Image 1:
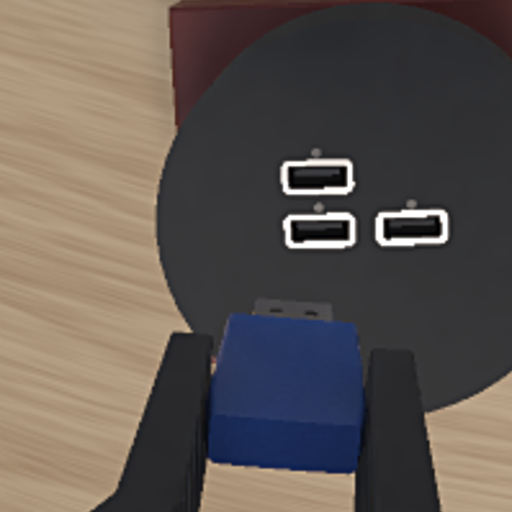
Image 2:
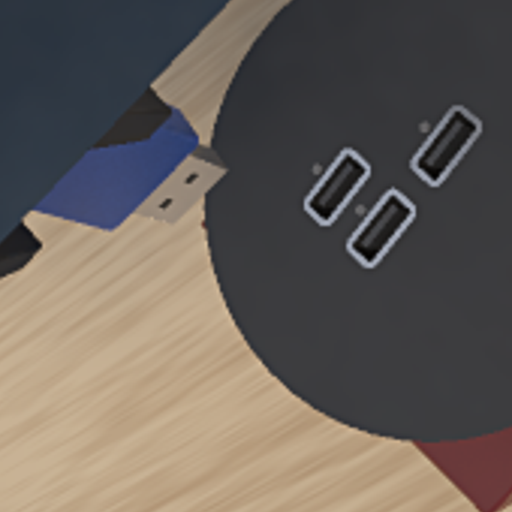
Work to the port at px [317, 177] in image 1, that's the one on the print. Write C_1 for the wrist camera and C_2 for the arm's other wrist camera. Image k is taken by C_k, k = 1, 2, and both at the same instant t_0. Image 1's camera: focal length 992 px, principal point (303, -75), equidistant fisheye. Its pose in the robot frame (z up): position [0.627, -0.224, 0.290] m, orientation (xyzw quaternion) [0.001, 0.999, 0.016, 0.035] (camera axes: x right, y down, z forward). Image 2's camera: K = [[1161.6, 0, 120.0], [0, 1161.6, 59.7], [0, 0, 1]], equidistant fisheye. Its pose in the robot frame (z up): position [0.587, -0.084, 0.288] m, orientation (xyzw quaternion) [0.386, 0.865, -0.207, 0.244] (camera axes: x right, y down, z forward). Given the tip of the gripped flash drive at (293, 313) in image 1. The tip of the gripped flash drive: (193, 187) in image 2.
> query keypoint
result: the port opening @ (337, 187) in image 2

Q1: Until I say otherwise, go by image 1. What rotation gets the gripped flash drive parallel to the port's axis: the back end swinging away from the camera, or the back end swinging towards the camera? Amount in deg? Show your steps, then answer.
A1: If it were straight, the gripped flash drive would be seen about 25° from end-on
It's seen about 19° from end-on
Its back end leans 25 - 19 = 6° towards the camera, so its leading end points away from the camera
So: 6° away

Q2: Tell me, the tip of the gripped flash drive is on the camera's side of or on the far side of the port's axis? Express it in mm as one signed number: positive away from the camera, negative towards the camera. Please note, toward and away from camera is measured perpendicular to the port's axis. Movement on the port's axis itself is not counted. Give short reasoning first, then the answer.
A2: Image 1: leading end at (293, 313), port at (317, 177)
Image 2: leading end at (193, 187), port at (337, 187)
Let g be the gap along the axis, d the offset away from image 1's camera, and s the offset to the right in image 1
s ≈ 0.6 mm
In image 1 it looks 22.4 mm out along the axis: 0.29 g + 0.96 d - 0.01 s = 22.4
In image 2 it looks 20.5 mm out along the axis: 0.43 g - 0.65 d - 0.62 s = 20.5
Solving: g = 57.5 mm, d = 6.0 mm
So: 6.0

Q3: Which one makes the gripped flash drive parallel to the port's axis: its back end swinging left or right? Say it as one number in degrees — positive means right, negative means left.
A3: -2
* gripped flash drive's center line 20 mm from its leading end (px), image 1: (289, 358)
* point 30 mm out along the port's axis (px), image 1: (307, 222)
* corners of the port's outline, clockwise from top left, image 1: (286, 166), (347, 164), (348, 188), (288, 189)
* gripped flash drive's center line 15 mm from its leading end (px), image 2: (132, 166)
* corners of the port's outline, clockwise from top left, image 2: (347, 152), (366, 170), (326, 222), (307, 204)
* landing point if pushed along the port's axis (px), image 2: (356, 210)
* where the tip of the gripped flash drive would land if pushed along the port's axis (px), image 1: (315, 203)

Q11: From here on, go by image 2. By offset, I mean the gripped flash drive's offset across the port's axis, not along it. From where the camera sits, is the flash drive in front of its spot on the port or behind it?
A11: in front
